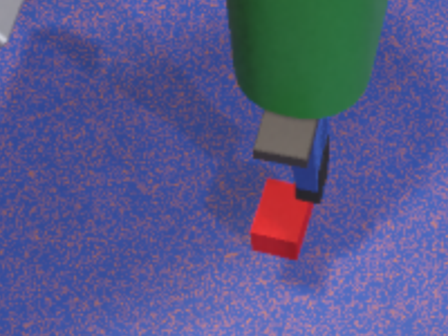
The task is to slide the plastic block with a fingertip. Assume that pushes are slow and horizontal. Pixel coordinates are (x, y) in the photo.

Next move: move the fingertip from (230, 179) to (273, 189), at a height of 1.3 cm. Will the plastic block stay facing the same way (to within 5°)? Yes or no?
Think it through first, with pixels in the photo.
In the photo, it goes mostly right.
The center of mass is at (282, 219). Projected to the push's height, it's at (282, 214).
The push's line passes above the center of mass.
Pushing right, above the center of mass, turns it clockwise.
Answer: No
